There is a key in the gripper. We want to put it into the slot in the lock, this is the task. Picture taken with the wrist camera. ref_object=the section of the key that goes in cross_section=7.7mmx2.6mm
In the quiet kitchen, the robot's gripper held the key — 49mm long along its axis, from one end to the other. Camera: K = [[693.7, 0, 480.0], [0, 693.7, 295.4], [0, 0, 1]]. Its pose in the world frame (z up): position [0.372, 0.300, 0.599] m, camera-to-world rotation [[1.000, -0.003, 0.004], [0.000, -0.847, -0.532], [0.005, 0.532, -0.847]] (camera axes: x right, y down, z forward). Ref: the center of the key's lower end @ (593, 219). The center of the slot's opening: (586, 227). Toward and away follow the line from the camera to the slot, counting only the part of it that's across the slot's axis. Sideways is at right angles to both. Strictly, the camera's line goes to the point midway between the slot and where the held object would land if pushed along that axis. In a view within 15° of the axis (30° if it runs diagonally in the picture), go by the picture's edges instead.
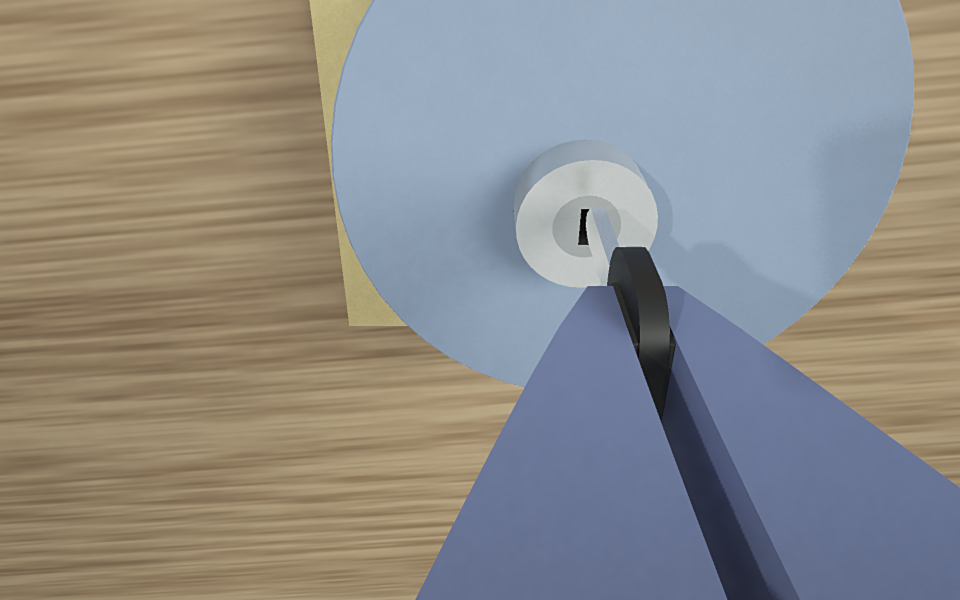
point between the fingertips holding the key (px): (625, 322)
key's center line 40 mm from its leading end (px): (635, 347)
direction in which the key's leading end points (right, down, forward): [0.00, -0.53, 0.85]
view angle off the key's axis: 27°
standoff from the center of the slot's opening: 7.4 mm
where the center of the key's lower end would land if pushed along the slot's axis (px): (588, 203)
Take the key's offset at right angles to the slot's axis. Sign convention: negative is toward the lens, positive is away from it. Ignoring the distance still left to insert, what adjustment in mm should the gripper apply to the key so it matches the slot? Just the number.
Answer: 5.0
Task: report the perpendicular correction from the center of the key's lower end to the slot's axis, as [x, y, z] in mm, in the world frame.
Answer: [0.1, -5.2, 0.0]
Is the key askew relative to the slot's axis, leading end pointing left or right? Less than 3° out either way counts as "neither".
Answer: neither
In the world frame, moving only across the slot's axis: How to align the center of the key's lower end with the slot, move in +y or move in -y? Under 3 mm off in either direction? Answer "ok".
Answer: -y
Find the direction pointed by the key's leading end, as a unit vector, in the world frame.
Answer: [0.00, 0.00, -1.00]
